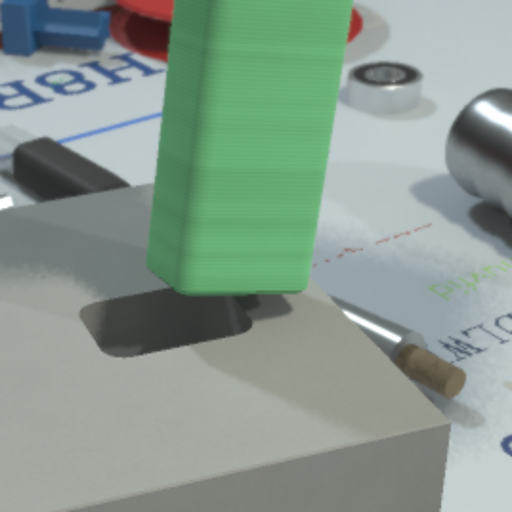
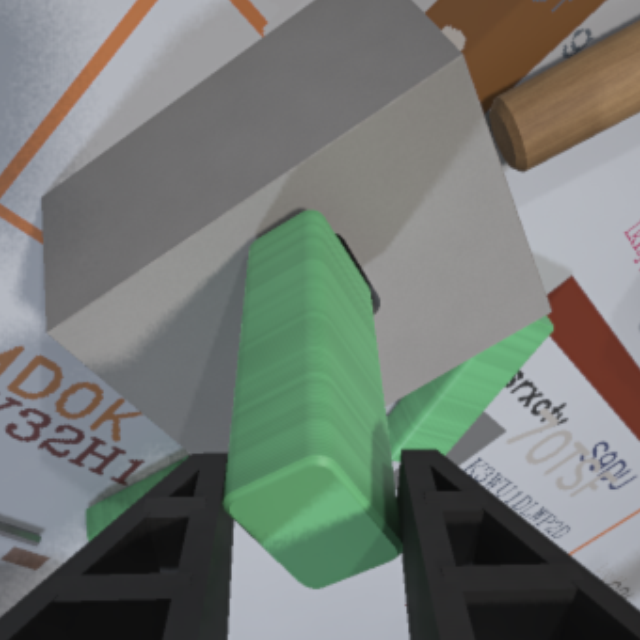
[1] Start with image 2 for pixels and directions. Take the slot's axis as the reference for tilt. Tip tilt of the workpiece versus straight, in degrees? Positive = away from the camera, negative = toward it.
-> +10°
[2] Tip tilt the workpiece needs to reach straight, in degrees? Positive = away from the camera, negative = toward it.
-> -10°
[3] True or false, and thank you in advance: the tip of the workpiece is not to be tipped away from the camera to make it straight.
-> True
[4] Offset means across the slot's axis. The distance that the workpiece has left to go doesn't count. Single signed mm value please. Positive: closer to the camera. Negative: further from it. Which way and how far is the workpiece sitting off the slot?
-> 10.1
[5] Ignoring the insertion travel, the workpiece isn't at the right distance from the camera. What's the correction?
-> Move it farther from the camera.
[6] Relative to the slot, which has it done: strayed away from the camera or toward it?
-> toward
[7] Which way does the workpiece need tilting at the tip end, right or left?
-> Left
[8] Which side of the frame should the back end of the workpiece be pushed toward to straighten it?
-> Right
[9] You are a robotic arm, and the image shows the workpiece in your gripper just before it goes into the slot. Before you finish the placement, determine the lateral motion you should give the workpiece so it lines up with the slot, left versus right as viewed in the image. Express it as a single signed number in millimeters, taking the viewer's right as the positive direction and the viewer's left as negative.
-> +0.8 mm
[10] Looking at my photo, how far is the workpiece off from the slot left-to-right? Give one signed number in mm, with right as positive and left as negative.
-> -0.8 mm
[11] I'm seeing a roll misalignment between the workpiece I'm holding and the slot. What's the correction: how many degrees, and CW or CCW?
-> 2° CW
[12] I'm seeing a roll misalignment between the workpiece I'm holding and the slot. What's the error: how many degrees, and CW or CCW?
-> 2° CCW
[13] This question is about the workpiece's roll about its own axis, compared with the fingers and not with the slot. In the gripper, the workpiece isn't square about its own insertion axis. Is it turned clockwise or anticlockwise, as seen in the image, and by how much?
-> anticlockwise, 31°
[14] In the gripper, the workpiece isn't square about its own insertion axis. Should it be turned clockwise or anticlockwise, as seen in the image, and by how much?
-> clockwise, 31°
